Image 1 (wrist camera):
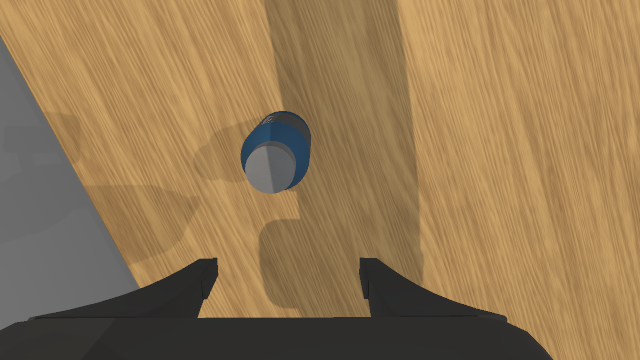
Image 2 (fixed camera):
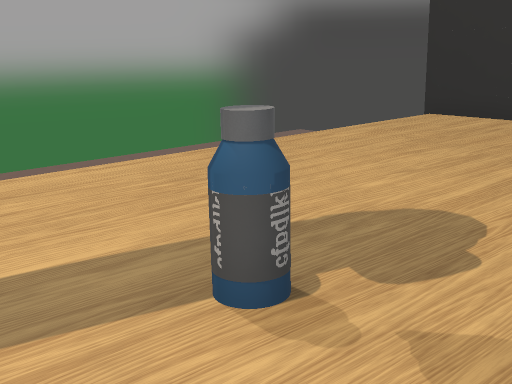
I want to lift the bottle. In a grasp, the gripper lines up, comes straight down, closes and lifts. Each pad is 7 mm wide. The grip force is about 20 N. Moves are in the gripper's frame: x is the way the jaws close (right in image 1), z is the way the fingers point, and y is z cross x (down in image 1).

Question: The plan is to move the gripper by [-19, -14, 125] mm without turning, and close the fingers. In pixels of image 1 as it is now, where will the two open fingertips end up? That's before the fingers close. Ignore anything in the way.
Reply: [231, 152] and [310, 152]

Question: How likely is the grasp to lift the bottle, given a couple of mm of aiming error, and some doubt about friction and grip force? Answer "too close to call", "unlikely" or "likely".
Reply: too close to call

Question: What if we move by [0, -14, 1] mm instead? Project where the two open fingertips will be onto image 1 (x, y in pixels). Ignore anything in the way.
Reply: [215, 226] and [360, 226]

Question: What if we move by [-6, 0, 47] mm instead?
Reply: [228, 218] and [336, 217]

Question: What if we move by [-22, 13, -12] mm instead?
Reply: [143, 320] and [293, 320]

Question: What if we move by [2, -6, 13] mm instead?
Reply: [230, 234] and [361, 234]

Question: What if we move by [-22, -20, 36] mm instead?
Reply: [180, 181] and [298, 181]

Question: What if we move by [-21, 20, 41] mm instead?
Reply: [192, 265] and [301, 265]

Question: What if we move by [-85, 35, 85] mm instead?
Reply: [102, 254] and [191, 253]
